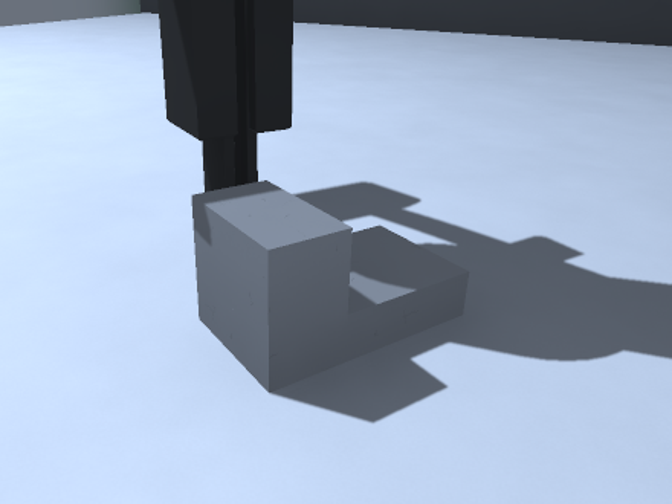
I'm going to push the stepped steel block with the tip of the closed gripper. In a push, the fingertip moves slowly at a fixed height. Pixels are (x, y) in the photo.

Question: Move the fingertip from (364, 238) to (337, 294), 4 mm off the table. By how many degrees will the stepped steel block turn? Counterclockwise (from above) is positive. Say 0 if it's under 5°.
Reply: -32
